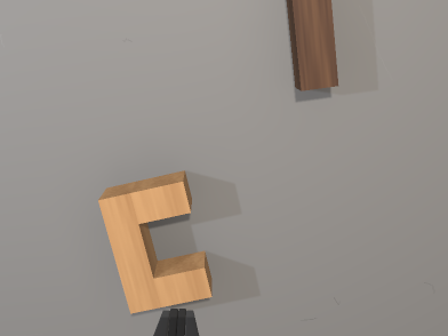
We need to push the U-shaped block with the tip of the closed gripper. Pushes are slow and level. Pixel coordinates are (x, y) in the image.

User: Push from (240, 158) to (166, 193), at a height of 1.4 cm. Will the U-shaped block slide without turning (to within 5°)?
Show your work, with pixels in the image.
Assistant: In the image, it goes mostly left.
The center of mass is at (151, 242).
The push's line passes above the center of mass.
Pushing left, above the center of mass, turns it counterclockwise.
Answer: No.
